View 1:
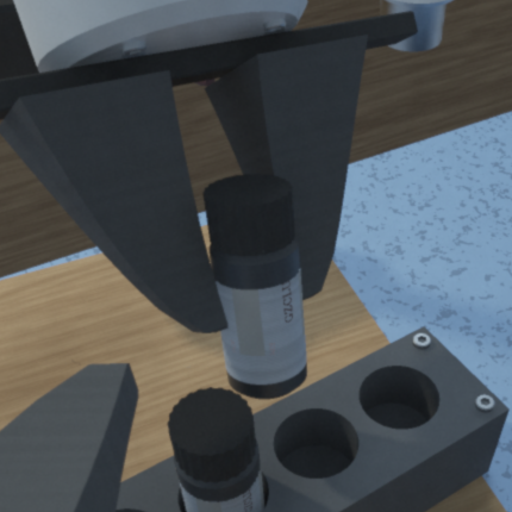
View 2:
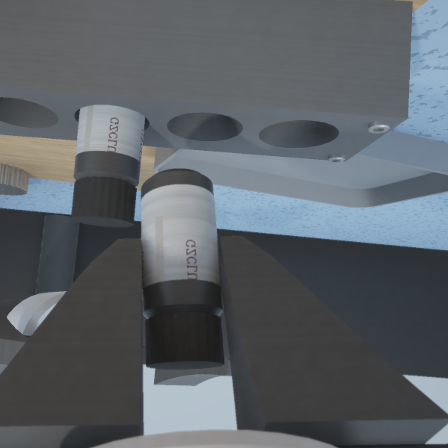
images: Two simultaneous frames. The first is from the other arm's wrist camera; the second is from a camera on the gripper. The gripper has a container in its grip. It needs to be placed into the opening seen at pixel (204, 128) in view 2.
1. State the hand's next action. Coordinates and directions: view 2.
Swing the container's back end 7 degrees left and 15 degrees away from the camera, pivoting on its leading end. Shift the container 7.4 mm right and 12.0 mm away from the camera. Then guide it straight in.
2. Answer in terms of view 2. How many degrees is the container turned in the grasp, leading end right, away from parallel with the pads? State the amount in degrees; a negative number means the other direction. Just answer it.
0
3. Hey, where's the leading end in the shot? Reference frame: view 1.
(268, 380)
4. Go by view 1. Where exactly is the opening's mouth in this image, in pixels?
(316, 442)
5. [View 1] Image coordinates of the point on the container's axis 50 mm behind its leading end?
(249, 205)
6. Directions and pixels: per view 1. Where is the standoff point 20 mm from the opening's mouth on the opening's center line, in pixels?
(316, 400)
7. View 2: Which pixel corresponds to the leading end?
(176, 183)
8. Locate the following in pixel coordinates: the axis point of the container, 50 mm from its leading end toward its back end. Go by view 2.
(184, 350)
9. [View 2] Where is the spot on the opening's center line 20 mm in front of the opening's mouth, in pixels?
(199, 187)
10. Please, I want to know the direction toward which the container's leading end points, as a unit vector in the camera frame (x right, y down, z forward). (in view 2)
[-0.02, -0.94, 0.34]
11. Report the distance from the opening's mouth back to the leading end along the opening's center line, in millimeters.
22.3 mm
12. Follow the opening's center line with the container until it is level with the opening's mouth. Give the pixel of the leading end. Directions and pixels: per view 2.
(182, 112)
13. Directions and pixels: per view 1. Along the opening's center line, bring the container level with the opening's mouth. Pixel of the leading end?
(271, 428)
